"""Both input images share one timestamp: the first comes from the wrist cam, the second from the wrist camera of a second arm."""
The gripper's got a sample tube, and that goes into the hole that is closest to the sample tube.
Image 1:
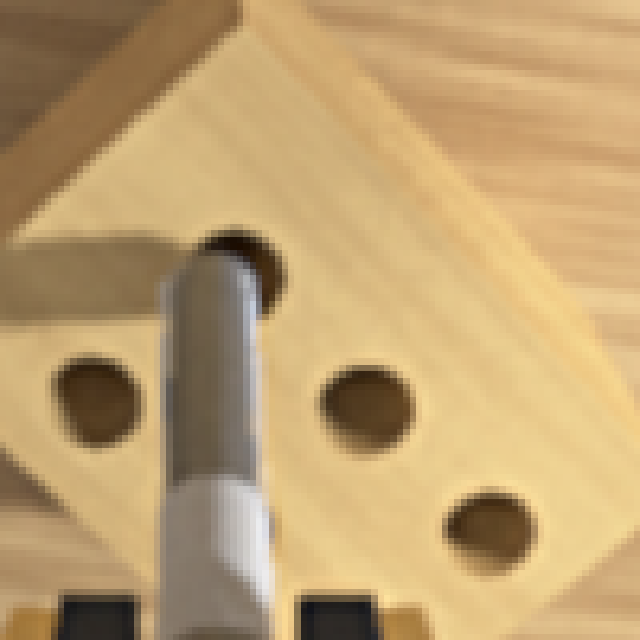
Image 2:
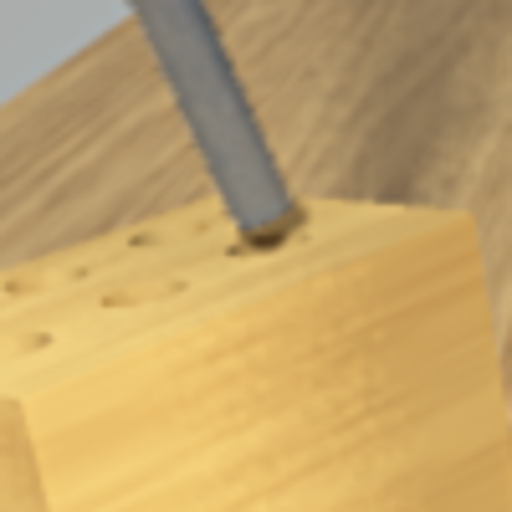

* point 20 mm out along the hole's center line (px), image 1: [236, 347]
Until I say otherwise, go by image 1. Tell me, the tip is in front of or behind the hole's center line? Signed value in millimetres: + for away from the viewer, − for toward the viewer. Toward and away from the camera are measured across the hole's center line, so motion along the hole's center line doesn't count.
-0.1
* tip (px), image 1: [208, 287]
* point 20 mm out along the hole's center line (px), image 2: [235, 88]
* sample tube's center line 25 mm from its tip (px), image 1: [210, 432]
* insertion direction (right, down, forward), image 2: [0.14, 0.91, 0.38]
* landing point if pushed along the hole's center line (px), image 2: [269, 239]
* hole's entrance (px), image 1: [234, 278]
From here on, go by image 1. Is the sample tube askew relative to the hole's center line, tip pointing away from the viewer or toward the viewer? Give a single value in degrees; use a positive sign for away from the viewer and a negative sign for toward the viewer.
-12
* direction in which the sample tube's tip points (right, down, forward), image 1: [-0.01, -0.47, 0.88]
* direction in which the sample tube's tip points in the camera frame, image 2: [0.34, 0.85, 0.40]
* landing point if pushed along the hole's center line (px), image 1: [208, 277]
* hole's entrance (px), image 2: [268, 244]
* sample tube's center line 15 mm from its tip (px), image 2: [215, 107]
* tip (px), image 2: [264, 216]
